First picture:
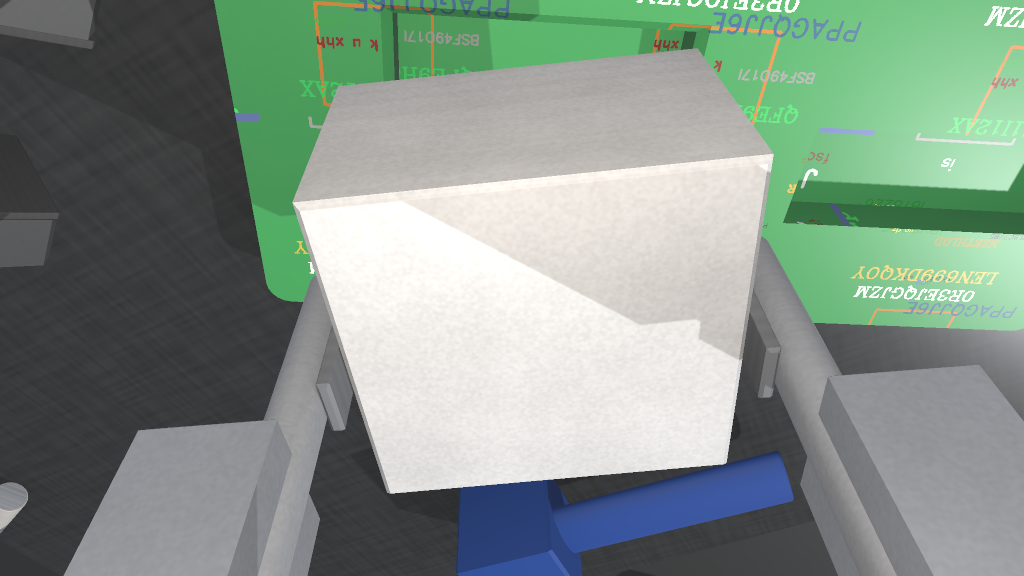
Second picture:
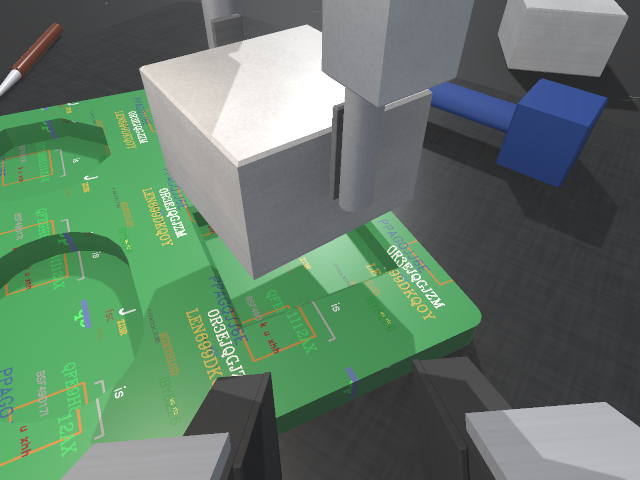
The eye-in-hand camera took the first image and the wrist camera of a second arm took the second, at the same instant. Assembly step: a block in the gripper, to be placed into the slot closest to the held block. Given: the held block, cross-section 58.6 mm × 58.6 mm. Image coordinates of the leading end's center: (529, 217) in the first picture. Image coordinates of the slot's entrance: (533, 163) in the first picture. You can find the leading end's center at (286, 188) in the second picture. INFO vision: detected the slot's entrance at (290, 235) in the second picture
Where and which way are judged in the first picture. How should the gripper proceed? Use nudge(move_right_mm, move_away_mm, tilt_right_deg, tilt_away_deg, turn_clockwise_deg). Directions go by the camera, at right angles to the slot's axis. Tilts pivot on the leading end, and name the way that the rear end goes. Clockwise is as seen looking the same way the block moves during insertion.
nudge(1.6, 2.1, -1, 1, 9)
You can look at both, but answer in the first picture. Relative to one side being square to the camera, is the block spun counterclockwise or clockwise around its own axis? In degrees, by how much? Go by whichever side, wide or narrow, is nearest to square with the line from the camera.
clockwise, 1.3°
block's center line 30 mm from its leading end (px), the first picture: (541, 320)
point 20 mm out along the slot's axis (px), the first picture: (537, 213)
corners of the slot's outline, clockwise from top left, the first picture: (391, 16), (699, 35), (642, 277), (399, 266)
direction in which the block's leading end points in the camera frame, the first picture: [-0.04, -0.61, 0.79]
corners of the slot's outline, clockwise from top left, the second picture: (191, 209), (325, 172), (400, 263), (242, 323)
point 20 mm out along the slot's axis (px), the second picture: (289, 194)
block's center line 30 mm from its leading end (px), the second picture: (282, 106)
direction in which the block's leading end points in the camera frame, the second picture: [-0.01, 0.71, 0.71]
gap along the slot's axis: 24.4 mm
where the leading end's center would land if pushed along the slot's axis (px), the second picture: (288, 239)
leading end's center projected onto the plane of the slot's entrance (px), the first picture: (525, 155)
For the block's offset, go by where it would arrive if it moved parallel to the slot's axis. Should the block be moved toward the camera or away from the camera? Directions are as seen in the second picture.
away from the camera
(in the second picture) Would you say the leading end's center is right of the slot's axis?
no
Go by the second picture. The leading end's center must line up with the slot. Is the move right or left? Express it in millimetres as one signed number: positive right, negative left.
0.9
